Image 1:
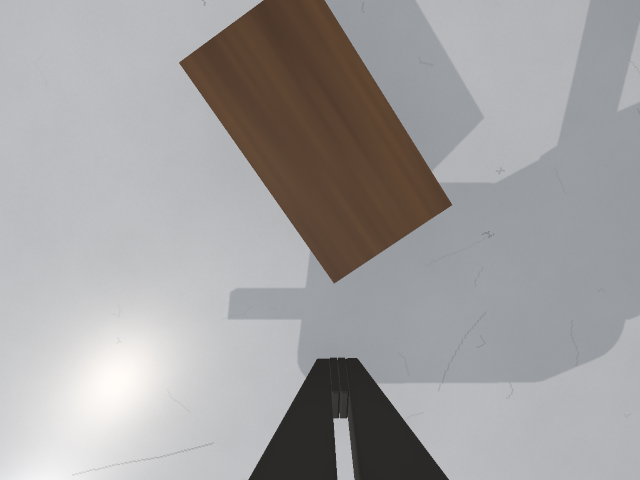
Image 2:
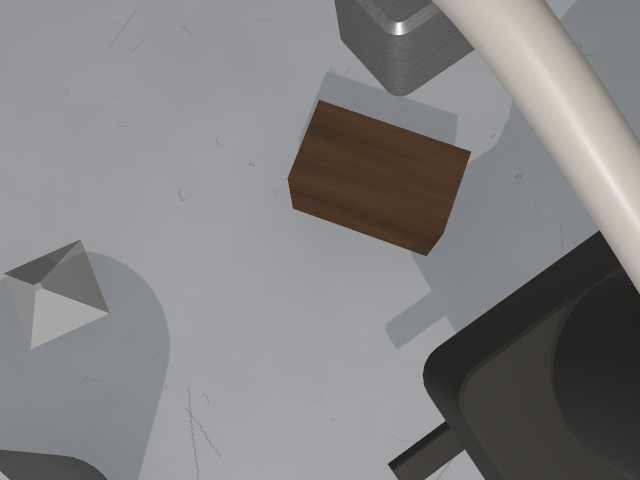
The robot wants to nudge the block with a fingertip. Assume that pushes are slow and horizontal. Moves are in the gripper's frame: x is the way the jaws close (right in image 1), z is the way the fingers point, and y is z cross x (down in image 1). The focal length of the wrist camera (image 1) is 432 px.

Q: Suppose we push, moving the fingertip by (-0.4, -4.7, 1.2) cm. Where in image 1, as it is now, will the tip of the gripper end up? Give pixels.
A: (325, 224)

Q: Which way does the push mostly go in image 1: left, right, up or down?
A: up

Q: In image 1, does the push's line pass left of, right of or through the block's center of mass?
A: Through it

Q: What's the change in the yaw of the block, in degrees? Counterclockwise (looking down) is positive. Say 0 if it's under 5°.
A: 0
